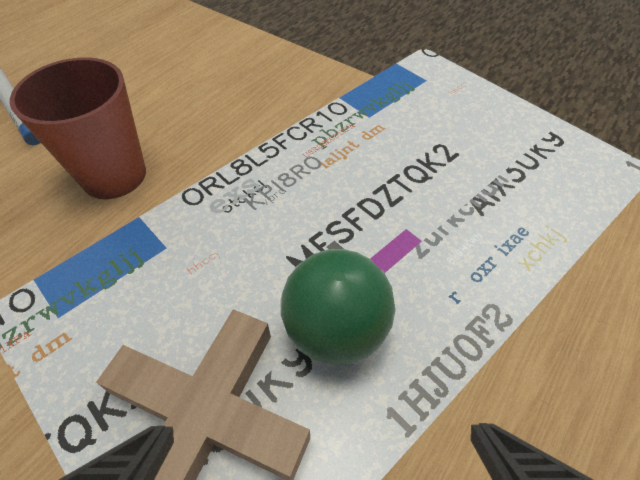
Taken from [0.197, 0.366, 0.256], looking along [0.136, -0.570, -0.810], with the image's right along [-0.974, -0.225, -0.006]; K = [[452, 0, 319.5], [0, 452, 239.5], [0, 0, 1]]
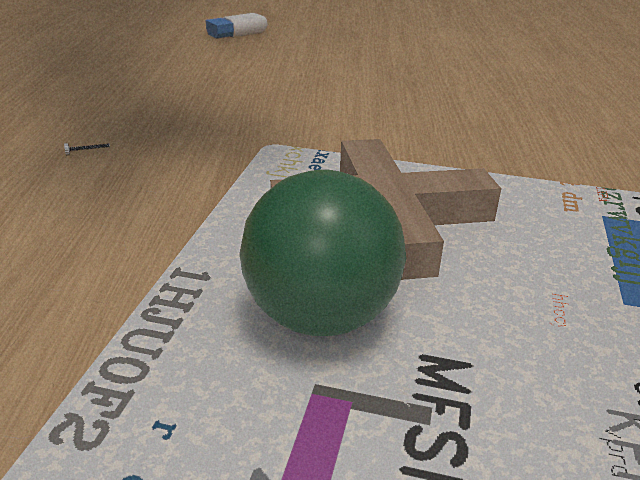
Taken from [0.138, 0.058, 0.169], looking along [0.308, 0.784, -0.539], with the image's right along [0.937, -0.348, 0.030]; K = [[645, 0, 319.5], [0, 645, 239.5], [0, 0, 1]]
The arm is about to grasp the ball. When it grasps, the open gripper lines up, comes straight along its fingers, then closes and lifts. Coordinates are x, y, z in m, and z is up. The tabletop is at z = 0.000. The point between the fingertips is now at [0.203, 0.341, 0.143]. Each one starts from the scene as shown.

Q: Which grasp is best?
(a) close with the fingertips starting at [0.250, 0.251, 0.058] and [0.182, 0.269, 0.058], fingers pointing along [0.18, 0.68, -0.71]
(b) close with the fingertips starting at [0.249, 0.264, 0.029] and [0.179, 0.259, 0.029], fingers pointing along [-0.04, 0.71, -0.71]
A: (b)
